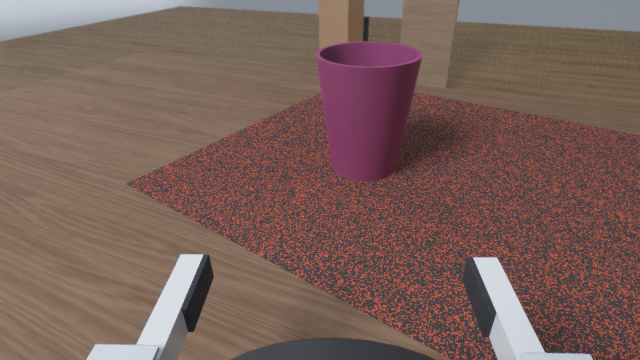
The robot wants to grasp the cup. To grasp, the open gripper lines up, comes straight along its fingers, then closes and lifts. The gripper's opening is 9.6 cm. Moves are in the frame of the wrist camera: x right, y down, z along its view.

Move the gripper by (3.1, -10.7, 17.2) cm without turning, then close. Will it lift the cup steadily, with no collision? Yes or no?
Yes

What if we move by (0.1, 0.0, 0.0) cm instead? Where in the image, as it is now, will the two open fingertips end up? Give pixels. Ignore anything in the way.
(215, 265) and (467, 268)

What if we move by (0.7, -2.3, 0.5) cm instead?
(233, 204) and (477, 205)

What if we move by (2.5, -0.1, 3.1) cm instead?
(284, 249) and (494, 251)
